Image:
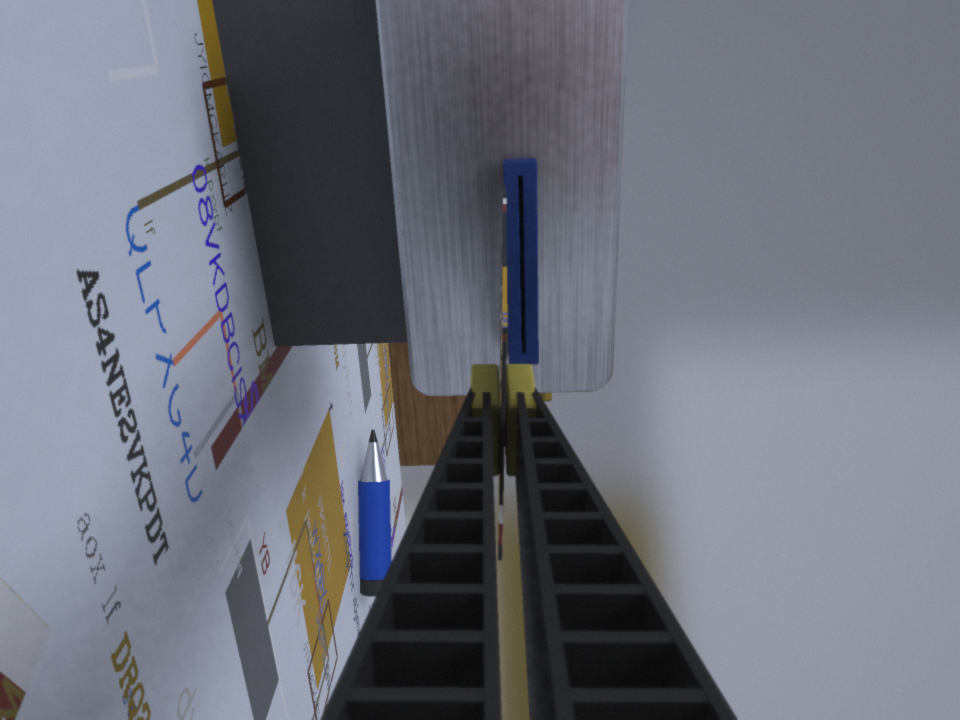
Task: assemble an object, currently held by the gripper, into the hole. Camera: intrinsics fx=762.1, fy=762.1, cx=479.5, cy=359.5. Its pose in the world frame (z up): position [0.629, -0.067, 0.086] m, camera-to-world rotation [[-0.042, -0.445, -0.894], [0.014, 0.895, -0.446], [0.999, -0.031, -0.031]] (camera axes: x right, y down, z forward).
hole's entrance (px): (522, 269)
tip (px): (502, 277)
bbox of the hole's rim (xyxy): [518, 179, 525, 351]
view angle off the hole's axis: 20°
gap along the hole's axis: 2.5 mm
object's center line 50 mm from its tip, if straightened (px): (505, 354)
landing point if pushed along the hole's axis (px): (502, 274)

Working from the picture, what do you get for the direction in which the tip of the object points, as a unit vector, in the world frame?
[-0.56, -0.83, 0.02]

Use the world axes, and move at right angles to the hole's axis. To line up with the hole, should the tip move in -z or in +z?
+z

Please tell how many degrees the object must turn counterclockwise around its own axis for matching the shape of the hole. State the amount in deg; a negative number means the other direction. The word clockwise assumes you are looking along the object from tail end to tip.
3

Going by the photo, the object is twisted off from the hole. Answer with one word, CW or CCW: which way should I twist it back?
CCW

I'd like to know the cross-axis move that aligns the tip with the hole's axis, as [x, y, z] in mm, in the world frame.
[0.9, -0.6, 5.7]

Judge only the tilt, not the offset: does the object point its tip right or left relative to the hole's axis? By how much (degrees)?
right, 1°

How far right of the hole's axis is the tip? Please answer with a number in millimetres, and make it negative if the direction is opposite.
-5.7

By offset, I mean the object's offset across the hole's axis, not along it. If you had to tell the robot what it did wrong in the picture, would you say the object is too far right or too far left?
I'd say it's too far left.

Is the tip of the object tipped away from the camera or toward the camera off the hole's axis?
toward

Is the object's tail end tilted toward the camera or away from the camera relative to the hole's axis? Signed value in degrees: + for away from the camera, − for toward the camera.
2
